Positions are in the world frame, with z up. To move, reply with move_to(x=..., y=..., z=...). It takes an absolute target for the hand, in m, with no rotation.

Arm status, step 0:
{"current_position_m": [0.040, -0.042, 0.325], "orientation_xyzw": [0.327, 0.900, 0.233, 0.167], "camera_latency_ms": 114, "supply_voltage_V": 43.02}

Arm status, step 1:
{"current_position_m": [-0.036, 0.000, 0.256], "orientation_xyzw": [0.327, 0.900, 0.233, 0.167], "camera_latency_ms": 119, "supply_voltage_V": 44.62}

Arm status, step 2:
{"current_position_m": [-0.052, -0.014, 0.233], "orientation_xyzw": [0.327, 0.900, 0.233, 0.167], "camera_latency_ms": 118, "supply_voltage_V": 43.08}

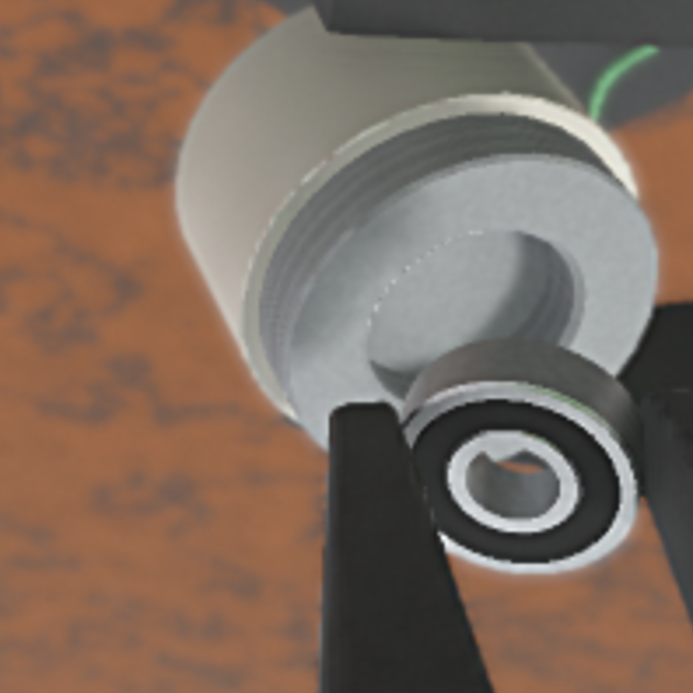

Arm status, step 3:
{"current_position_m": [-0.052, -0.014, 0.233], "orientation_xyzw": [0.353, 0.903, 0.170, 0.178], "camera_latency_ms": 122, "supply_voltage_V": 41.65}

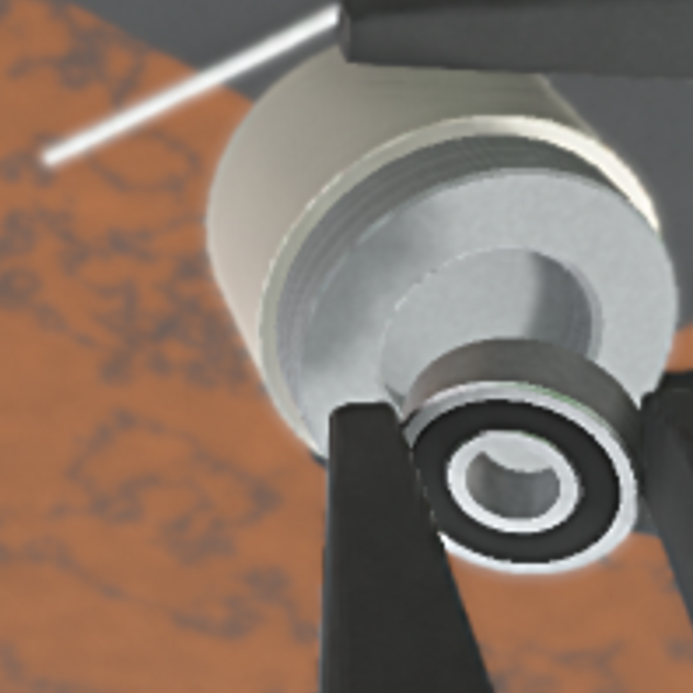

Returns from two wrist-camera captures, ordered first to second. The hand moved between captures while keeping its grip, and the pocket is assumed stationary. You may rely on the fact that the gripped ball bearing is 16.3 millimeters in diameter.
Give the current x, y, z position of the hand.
[-0.052, -0.014, 0.233]
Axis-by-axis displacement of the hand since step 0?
[-0.092, 0.028, -0.092]
